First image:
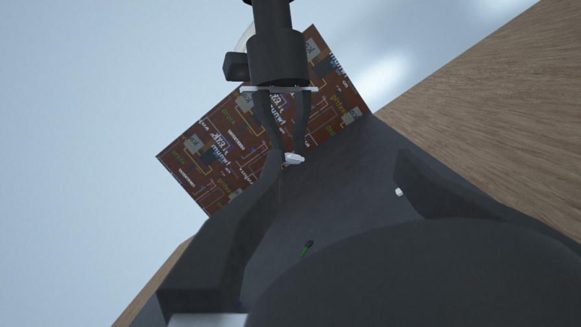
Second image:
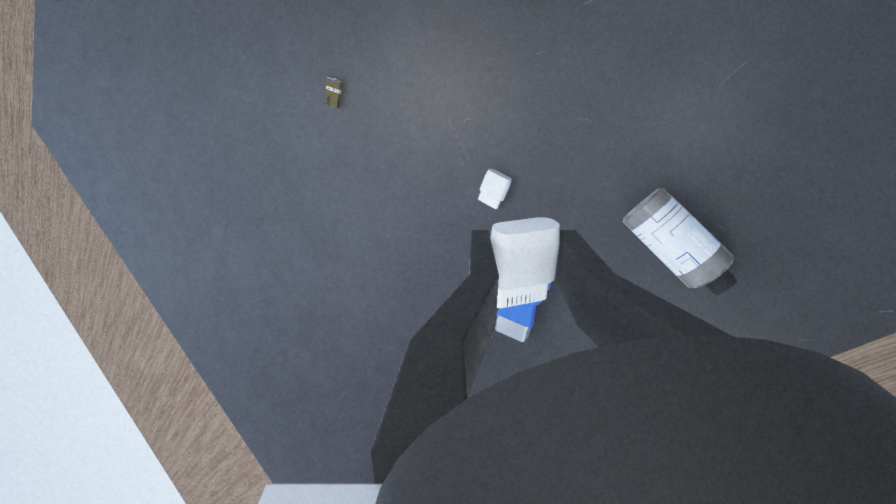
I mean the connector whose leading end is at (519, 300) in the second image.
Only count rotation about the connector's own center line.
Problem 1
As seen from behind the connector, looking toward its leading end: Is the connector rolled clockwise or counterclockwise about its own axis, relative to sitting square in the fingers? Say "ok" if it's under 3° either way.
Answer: Counterclockwise
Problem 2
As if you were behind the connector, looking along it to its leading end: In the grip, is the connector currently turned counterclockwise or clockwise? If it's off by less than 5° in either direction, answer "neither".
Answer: Counterclockwise
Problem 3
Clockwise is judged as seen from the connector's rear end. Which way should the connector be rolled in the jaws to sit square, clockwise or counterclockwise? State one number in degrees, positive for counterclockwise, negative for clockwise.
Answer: -17
